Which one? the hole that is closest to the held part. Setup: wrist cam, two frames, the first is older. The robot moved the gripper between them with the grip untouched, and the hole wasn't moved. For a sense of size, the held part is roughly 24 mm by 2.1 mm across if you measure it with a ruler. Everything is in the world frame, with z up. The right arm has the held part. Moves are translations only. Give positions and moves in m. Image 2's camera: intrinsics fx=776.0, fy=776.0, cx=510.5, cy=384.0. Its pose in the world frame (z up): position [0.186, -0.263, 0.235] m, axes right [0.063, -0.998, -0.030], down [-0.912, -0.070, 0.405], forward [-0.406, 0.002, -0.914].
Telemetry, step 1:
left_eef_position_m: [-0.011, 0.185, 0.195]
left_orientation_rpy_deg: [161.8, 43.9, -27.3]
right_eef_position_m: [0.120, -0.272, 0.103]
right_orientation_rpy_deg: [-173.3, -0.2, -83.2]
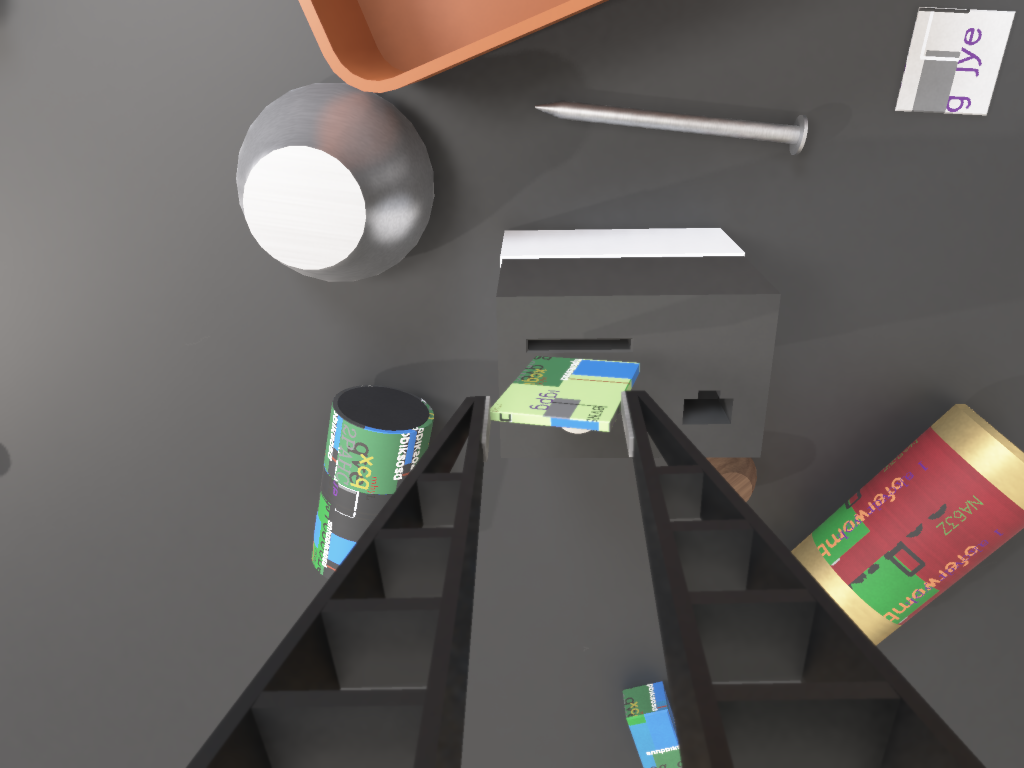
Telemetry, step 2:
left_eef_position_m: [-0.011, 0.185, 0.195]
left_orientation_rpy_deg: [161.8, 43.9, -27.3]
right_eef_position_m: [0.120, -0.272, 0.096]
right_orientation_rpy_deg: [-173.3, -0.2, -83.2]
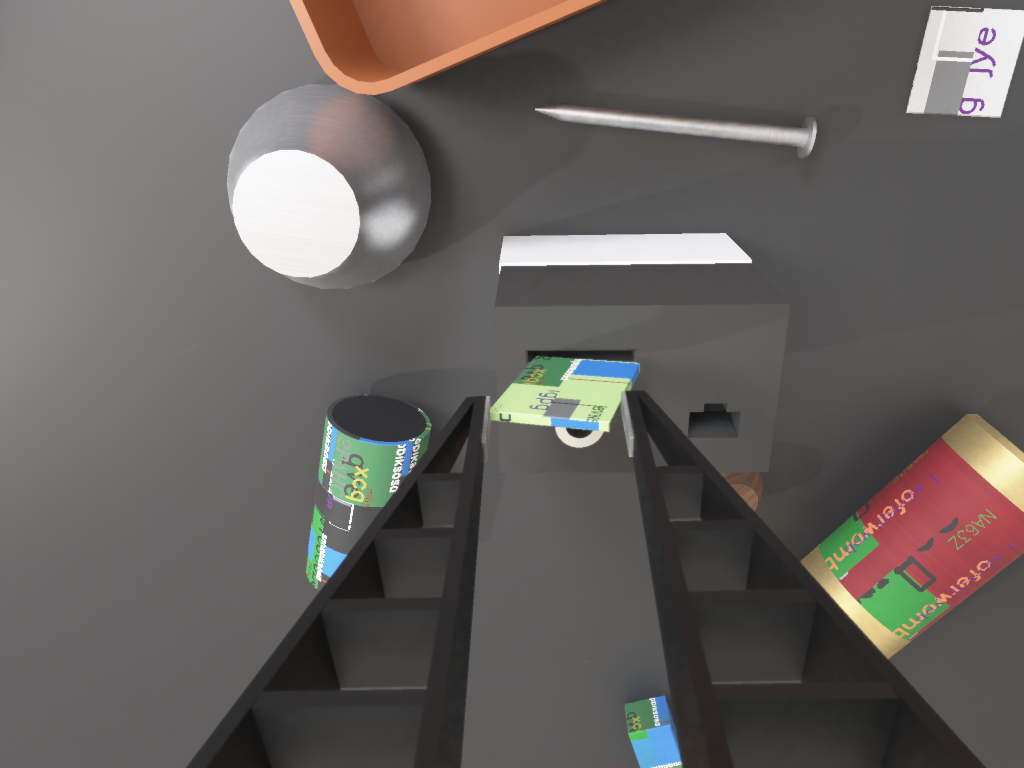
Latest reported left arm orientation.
[161.8, 43.9, -27.3]
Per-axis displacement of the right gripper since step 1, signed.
[0.000, 0.000, -0.007]
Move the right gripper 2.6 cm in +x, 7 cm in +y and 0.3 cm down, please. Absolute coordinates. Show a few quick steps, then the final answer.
Now at [0.120, -0.272, 0.096]
Move by [0.026, 0.070, -0.003]
x: 0.120 + 0.026 = 0.146
y: -0.272 + 0.070 = -0.202
z: 0.096 - 0.003 = 0.093
Answer: [0.146, -0.202, 0.093]
